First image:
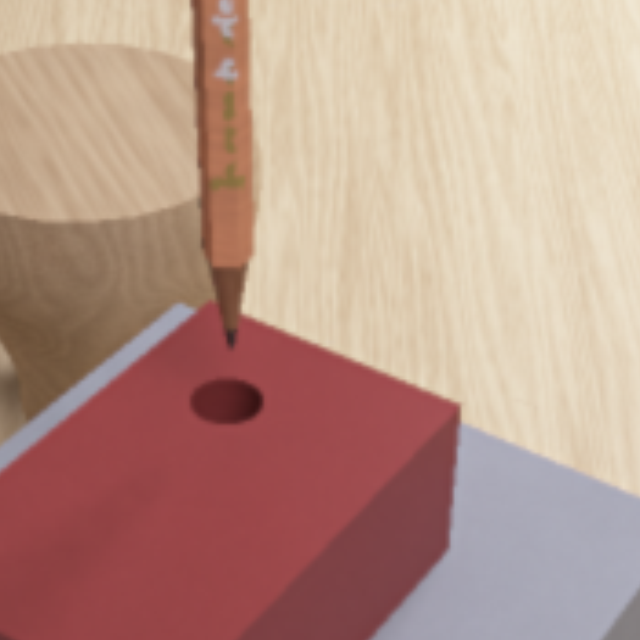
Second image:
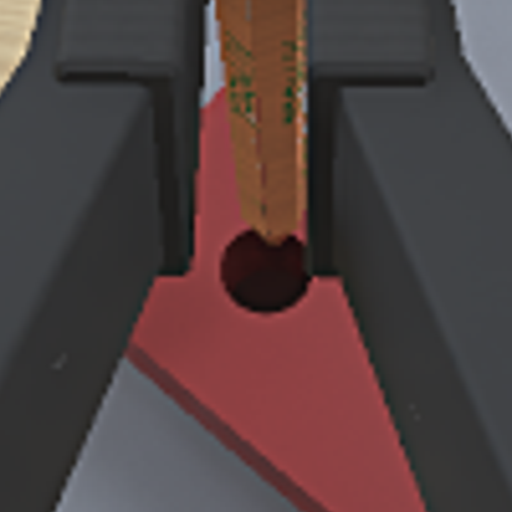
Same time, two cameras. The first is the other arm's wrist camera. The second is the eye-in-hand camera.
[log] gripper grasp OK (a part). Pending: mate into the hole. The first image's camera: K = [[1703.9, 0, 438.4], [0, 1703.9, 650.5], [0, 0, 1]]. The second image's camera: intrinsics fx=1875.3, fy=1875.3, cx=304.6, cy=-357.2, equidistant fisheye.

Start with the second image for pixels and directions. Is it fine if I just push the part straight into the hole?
Yes. It's lined up and straight, so slide it straight in.
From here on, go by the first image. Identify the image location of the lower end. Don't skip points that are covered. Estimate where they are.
(231, 348)
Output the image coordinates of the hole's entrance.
(226, 401)
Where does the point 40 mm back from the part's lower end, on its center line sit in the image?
(223, 97)
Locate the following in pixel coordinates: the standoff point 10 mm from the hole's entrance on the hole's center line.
(224, 347)
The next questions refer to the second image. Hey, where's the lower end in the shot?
(275, 242)
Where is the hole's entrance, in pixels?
(266, 269)
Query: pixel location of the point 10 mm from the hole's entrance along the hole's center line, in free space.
(264, 250)
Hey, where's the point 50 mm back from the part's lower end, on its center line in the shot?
(267, 114)
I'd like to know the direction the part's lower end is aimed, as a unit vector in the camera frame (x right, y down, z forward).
[0.00, 0.53, 0.85]
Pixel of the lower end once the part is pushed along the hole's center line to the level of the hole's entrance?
(277, 263)
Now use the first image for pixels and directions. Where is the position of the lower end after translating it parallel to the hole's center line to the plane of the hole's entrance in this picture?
(233, 406)
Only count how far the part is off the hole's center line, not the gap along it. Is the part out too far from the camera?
No
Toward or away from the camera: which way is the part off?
Toward the camera
